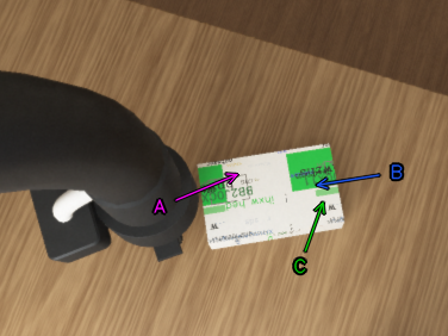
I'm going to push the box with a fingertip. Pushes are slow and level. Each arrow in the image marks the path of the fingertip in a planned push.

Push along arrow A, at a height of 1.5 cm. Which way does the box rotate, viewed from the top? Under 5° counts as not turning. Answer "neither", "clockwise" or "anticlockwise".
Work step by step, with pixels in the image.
The push goes from (175, 200) to (236, 174).
In the image, it goes mostly right.
The center of mass is at (270, 196).
The push's line passes above the center of mass.
Pushing right, above the center of mass, turns it clockwise.
Answer: clockwise
